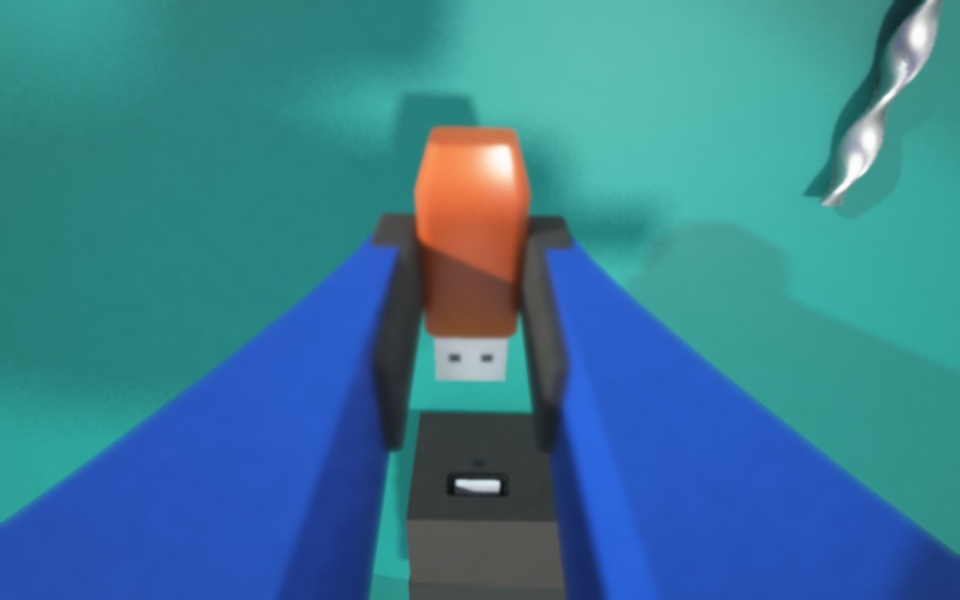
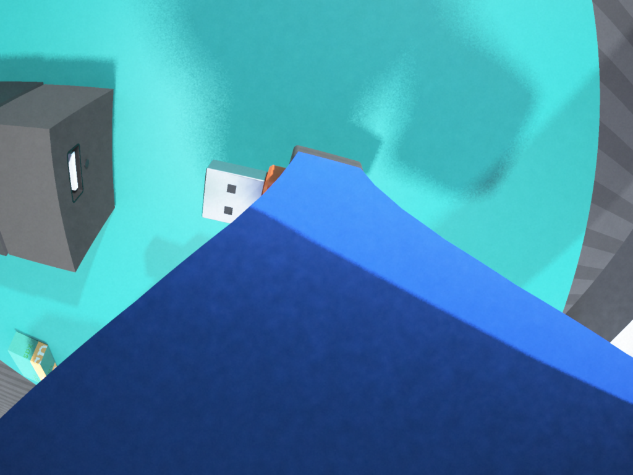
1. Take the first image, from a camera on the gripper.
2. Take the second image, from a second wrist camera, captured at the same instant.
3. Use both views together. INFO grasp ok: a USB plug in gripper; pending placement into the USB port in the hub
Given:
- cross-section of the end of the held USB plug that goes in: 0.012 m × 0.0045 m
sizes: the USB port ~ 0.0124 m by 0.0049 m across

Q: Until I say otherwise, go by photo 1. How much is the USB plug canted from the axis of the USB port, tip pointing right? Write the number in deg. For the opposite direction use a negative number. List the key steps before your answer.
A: Tip at (470, 372)
30 mm back along its center line: (472, 218)
If it were straight, that would be at (477, 210)
The difference has a component of 3.8 px left
At about 7.21 px/mm, that's 3.8 / 7.21 = 0.5 mm
Its tail end leans asin(0.5 / 30) = 1° that way, so its tip points right
So: 1

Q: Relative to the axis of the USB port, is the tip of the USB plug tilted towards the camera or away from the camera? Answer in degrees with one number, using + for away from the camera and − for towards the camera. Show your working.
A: If it were straight, the USB plug would be seen about 49° from end-on
It's seen about 43° from end-on
Its tail end leans 49 - 43 = 6° towards the camera, so its tip points away from the camera
So: 6

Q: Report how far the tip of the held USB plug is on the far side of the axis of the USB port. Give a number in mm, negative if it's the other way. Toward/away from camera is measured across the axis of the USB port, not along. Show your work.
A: Photo 1: tip at (470, 372), USB port at (477, 484)
Photo 2: tip at (206, 188), USB port at (75, 173)
Let g be the gap along the axis, d the offset away from photo 1's camera, and s the offset to the right in photo 1
s ≈ -2.4 mm
In photo 1 it looks 18.2 mm out along the axis: 0.59 g + 0.81 d + 0.02 s = 18.2
In photo 2 it looks 27.2 mm out along the axis: 0.87 g + 0.43 d + 0.26 s = 27.2
Solving: g = 32.6 mm, d = -1.2 mm
So: -1.2
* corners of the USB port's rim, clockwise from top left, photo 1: (449, 474), (505, 475), (506, 495), (448, 494)
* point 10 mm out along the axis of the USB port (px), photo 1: (479, 453)
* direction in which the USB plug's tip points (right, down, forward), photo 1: [-0.02, 0.79, 0.61]
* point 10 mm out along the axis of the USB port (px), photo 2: (111, 179)
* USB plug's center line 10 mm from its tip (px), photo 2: (252, 198)
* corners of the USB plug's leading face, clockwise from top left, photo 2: (212, 158), (206, 206), (201, 217), (205, 168)
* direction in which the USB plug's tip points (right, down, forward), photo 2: [-0.96, -0.22, -0.17]
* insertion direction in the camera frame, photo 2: [-0.95, -0.17, -0.26]
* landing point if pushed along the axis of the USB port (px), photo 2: (72, 165)
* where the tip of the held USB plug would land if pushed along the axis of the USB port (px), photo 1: (466, 487)
